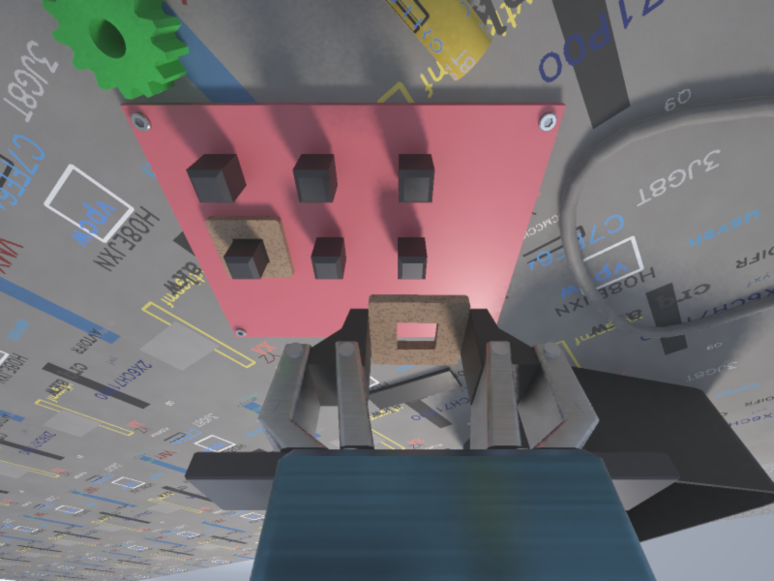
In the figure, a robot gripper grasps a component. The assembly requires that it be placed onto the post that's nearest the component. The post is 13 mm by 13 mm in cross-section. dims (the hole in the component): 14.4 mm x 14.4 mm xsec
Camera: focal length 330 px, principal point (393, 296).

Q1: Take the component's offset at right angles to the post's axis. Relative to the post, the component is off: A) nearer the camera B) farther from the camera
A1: A
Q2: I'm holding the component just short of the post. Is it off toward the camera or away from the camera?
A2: It's off toward the camera.
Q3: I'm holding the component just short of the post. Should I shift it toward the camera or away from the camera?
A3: I should shift it away from the camera.
